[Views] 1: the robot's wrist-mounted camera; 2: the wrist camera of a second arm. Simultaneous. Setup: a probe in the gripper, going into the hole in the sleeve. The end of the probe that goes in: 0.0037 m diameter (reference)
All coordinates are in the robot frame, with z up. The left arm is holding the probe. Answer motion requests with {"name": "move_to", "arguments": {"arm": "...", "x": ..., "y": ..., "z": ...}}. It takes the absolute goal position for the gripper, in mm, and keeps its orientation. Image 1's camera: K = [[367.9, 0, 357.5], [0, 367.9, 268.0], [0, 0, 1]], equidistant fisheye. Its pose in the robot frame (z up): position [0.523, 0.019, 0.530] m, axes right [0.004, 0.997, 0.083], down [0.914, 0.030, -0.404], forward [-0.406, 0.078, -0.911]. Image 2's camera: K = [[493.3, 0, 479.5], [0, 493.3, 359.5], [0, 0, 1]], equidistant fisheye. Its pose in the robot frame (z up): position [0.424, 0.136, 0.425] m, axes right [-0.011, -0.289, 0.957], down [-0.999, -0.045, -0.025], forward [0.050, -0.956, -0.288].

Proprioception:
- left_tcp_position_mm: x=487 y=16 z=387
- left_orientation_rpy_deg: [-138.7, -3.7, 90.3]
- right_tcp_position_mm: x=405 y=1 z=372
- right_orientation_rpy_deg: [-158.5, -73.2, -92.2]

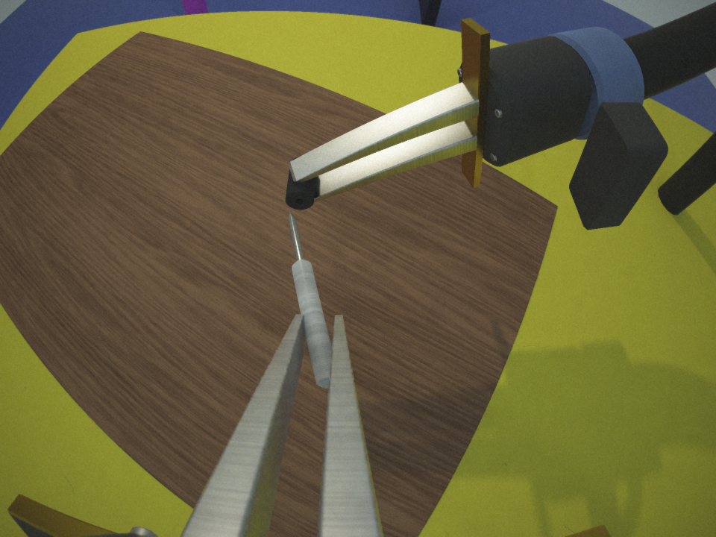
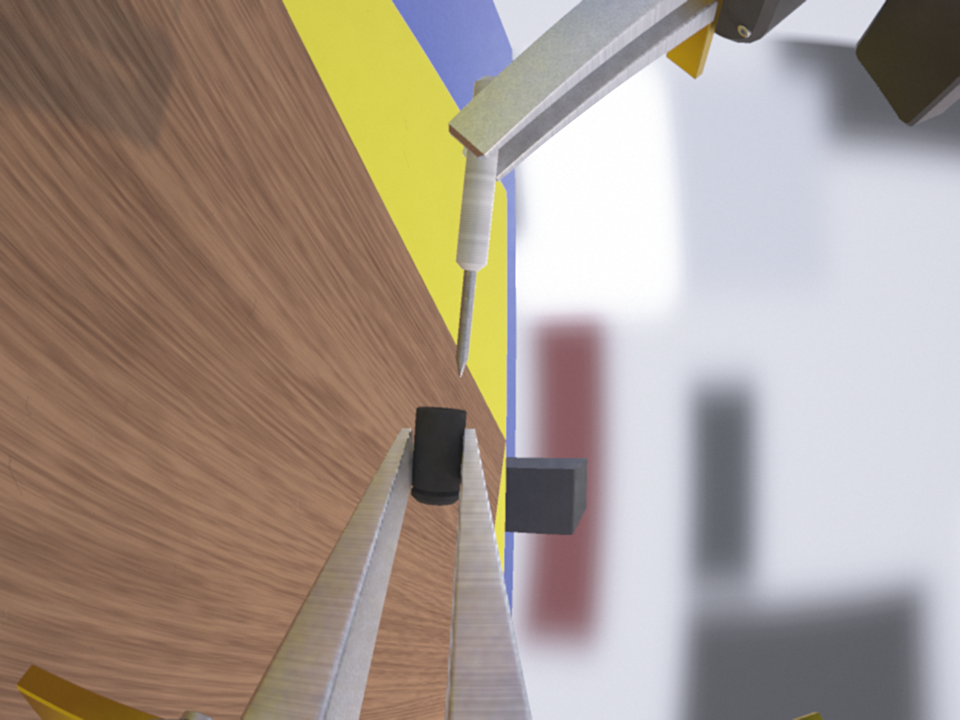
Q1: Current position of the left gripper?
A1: x=487 y=16 z=387

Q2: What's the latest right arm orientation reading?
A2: [-158.5, -73.2, -92.2]
